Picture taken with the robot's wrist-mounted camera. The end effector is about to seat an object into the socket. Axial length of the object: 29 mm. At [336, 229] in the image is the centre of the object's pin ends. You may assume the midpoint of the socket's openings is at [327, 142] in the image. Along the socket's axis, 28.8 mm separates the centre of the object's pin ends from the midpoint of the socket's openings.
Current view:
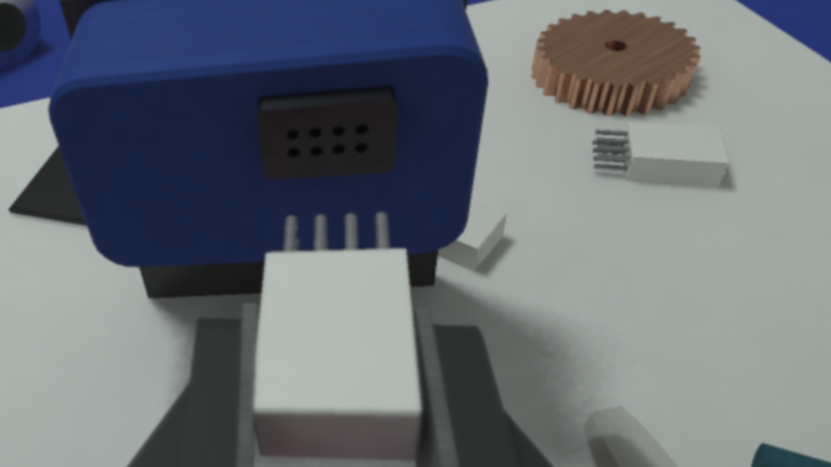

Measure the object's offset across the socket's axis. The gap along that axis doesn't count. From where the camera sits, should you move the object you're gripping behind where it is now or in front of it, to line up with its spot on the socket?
Behind
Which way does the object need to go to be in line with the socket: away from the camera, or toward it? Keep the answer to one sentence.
It needs to go away from the camera.
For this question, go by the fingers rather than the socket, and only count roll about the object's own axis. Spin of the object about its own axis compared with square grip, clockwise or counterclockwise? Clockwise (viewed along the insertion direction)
counterclockwise
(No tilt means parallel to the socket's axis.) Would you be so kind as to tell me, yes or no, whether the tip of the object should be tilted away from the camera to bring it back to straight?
No
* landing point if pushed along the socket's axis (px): [325, 94]
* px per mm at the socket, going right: 6.5
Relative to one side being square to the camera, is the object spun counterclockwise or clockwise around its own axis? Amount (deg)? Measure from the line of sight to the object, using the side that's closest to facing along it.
counterclockwise, 2 degrees
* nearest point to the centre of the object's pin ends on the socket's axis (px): [337, 278]
